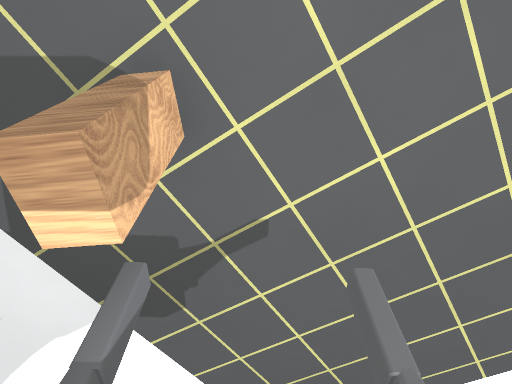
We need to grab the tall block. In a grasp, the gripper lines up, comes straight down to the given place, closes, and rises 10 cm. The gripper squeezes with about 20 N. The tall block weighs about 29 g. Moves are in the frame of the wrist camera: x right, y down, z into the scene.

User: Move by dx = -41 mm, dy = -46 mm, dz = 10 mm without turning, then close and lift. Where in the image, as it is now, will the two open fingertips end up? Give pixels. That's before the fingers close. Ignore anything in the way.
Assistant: (51, 149) and (235, 154)

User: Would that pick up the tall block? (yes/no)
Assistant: yes
